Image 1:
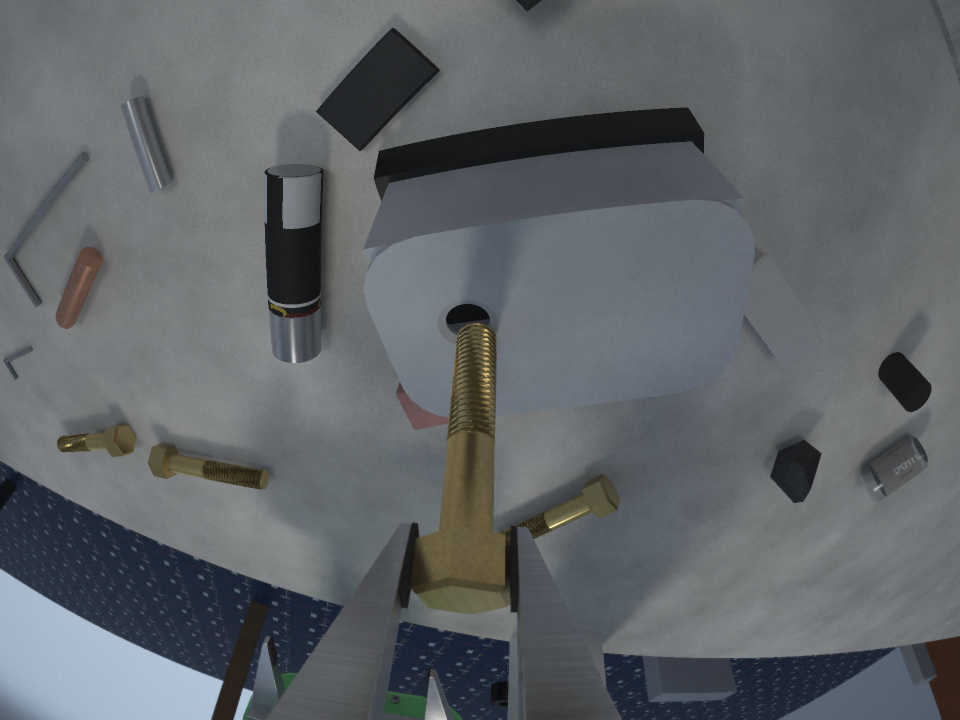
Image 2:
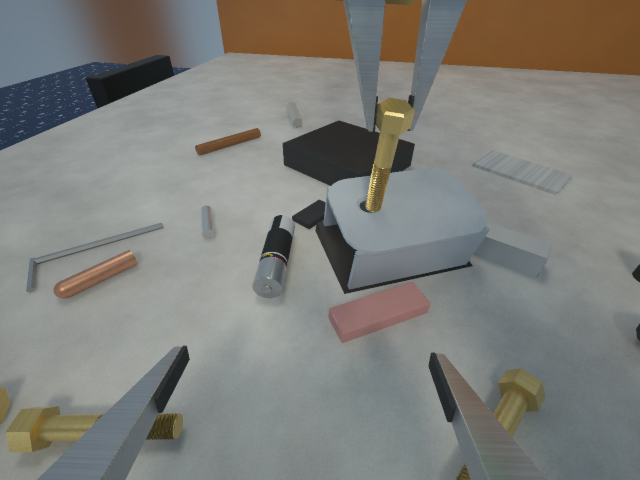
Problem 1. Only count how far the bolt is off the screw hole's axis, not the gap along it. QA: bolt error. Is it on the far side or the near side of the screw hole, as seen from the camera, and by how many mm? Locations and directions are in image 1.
Far side, 3.0 mm
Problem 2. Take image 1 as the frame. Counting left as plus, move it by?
2.3 mm
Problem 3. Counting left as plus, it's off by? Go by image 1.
-2.3 mm
